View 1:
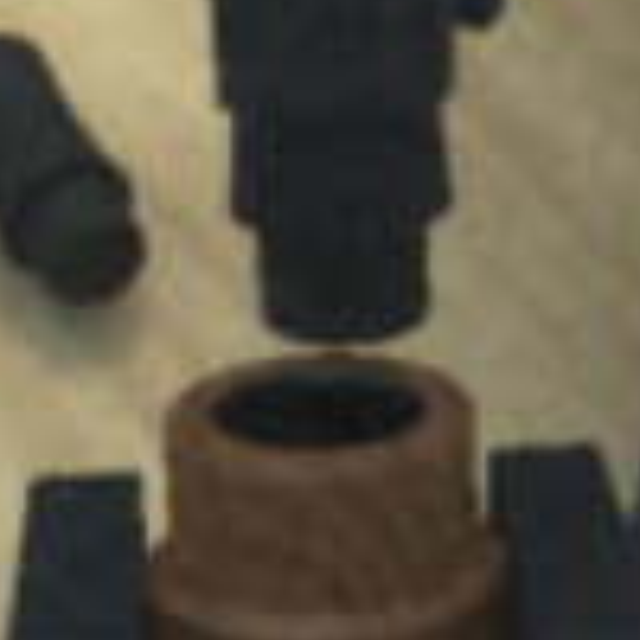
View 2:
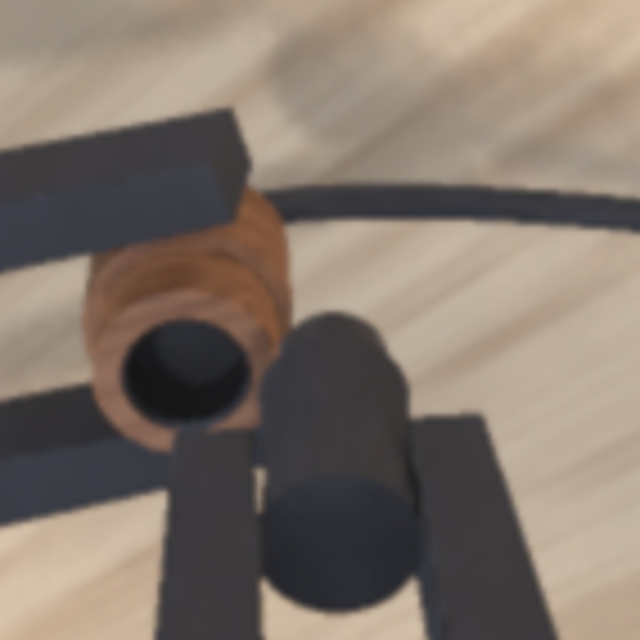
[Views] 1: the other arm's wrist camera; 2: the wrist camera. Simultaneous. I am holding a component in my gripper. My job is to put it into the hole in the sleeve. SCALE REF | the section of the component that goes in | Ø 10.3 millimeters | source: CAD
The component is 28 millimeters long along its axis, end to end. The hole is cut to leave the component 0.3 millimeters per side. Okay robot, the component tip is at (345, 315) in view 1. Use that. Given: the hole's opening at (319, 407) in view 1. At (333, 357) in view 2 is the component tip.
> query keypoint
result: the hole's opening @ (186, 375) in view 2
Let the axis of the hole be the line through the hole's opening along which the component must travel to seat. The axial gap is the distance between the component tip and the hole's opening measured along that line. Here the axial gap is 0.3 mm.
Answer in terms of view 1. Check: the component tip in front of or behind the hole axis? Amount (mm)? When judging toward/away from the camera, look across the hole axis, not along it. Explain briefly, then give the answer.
View 1: leading end at (345, 315), hole at (319, 407)
View 2: leading end at (333, 357), hole at (186, 375)
Let g be the gap along the axis, d the offset away from view 1's camera, and s the offset to the right in view 1
s ≈ 1.7 mm
In view 1 it looks 5.4 mm out along the axis: 0.93 g + 0.38 d = 5.4
In view 2 it looks 13.4 mm across the axis (right is positive): 0.95 d + 0.31 s = 13.4
Solving: g = 0.3 mm, d = 13.6 mm
Answer: Behind, 13.6 mm
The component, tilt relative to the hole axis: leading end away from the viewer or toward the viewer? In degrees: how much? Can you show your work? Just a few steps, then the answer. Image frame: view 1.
If it were straight, the component would be seen about 70° from end-on
It's seen about 68° from end-on
Its back end leans 70 - 68 = 2° toward the viewer, so its leading end points away from the viewer
Answer: Away, 2°
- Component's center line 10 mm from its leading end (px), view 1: (338, 157)
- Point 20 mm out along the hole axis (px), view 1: (305, 58)
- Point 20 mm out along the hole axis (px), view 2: (181, 503)
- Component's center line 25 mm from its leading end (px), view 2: (337, 521)
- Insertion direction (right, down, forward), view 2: [-0.05, -0.40, 0.91]
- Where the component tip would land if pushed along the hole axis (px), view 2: (332, 355)
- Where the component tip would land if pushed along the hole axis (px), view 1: (345, 320)
